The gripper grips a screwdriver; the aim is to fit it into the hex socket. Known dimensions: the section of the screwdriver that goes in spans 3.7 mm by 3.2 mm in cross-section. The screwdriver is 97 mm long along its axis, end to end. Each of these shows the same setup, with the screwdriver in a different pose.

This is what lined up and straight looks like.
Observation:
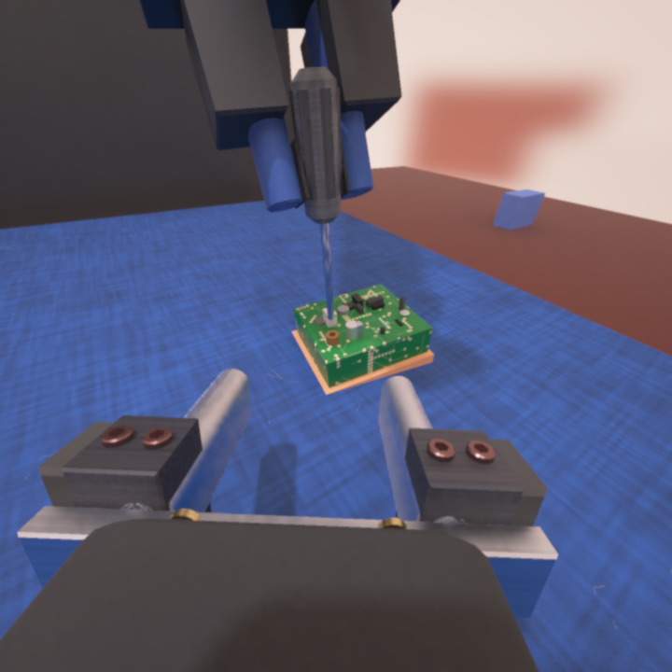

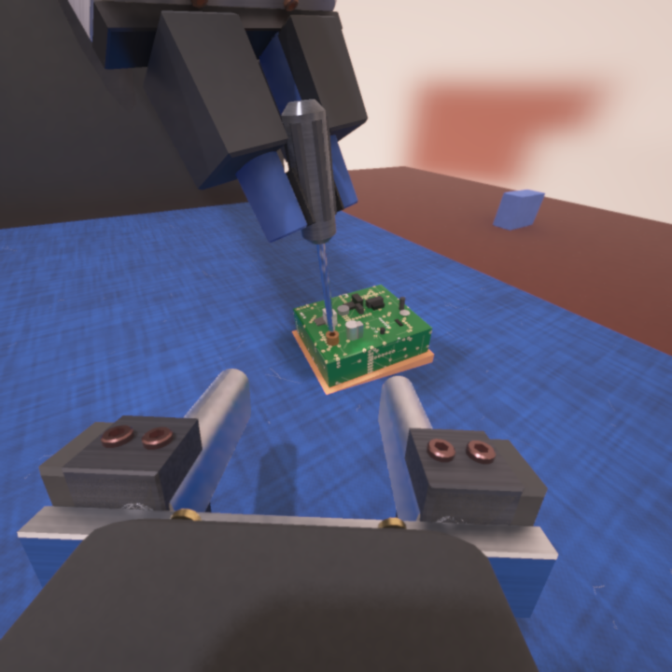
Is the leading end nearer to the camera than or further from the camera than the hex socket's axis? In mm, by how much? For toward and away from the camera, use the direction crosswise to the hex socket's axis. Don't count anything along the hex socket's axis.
0 mm

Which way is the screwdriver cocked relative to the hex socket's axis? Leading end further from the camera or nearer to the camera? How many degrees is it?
1.2° further

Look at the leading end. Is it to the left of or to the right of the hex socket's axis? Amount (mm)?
0 mm

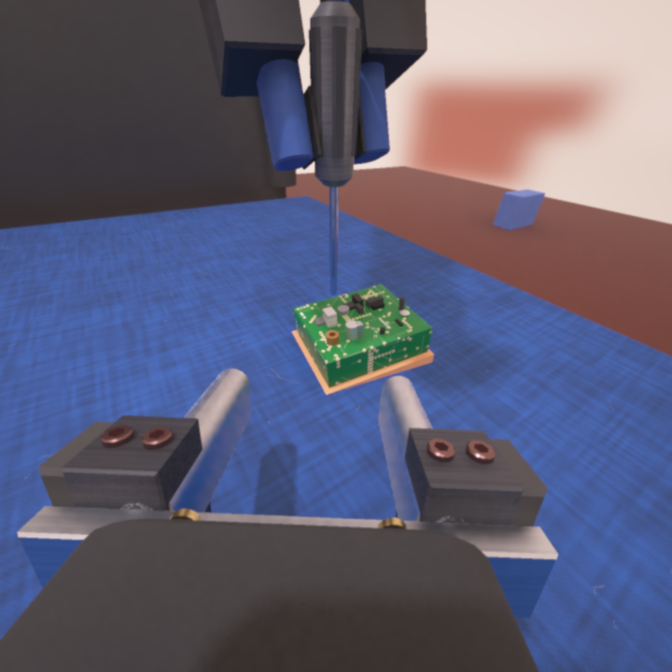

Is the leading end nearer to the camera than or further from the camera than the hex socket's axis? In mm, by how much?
3 mm further

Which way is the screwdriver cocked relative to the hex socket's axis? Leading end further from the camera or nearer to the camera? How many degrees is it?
1.9° further

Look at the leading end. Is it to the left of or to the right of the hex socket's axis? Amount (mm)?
2 mm right

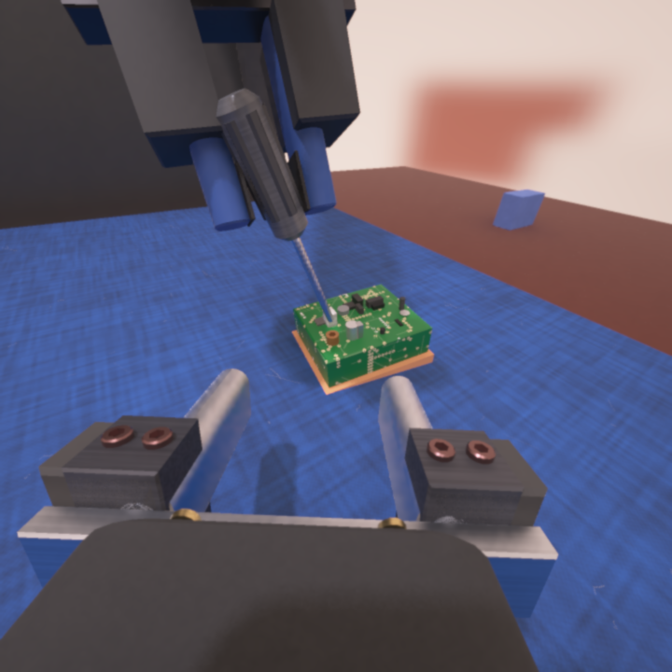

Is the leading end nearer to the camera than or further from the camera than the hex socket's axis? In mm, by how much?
0 mm

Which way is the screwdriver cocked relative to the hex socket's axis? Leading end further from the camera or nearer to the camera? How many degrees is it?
6.3° further

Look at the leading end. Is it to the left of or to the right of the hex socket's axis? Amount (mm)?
0 mm

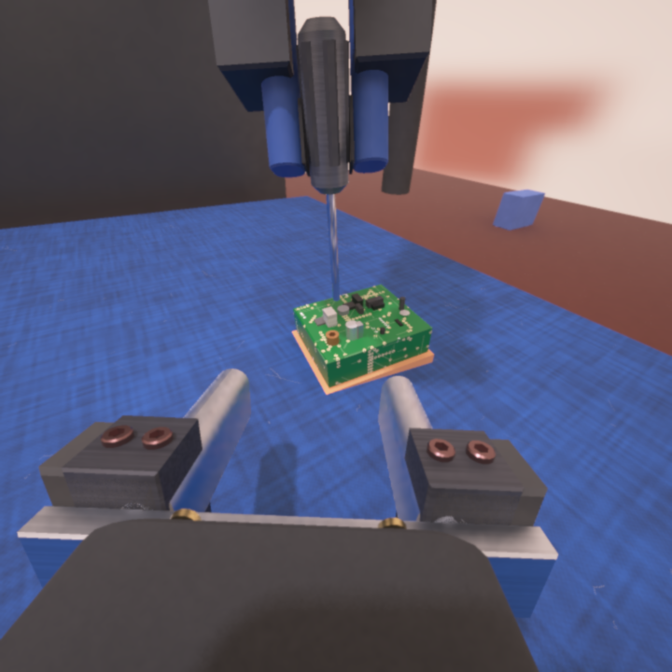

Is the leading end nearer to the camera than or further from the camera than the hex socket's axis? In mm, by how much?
1 mm further

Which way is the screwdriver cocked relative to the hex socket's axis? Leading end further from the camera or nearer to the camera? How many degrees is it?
0.2° further

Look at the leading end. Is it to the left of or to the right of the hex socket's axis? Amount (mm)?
3 mm right

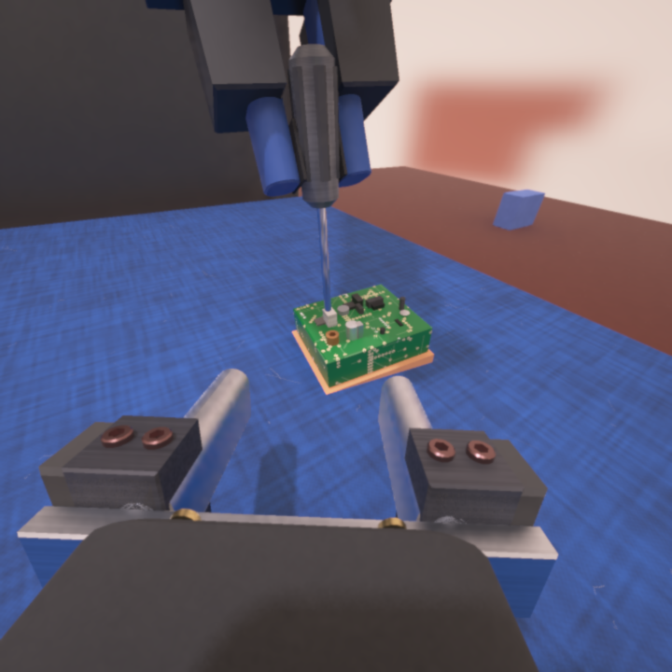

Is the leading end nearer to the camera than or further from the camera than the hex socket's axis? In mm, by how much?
0 mm

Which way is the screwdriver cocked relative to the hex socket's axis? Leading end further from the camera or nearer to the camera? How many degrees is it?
2.5° nearer

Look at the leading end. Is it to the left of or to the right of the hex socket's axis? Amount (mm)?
1 mm left

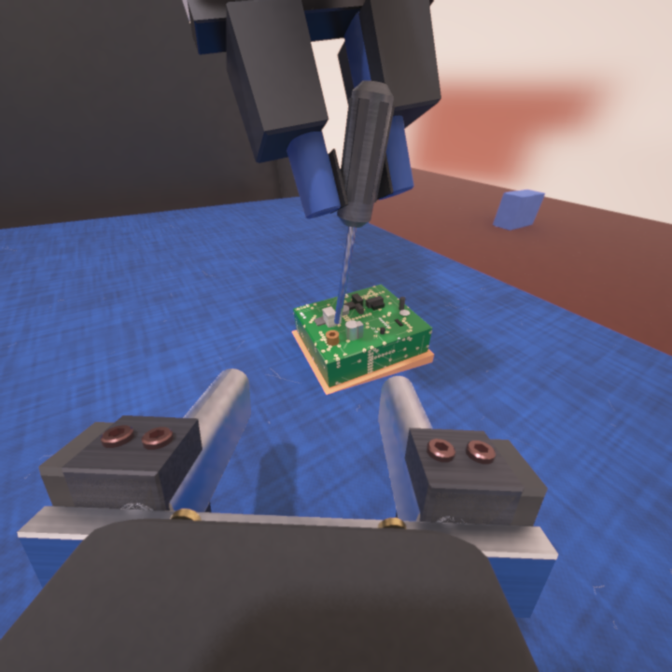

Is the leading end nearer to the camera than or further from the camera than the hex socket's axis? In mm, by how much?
1 mm nearer

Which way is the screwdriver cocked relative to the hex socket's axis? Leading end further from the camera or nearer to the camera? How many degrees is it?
4.8° nearer

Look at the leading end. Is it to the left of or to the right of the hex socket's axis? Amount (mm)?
3 mm right

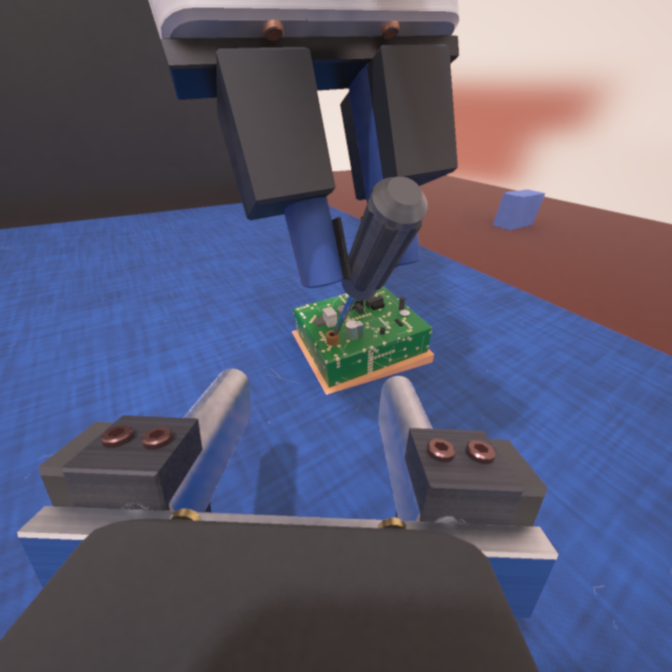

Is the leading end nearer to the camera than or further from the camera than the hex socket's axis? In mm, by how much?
0 mm

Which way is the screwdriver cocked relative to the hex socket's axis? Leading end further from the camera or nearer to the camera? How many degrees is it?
31.3° further

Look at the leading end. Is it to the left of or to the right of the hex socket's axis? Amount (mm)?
2 mm right
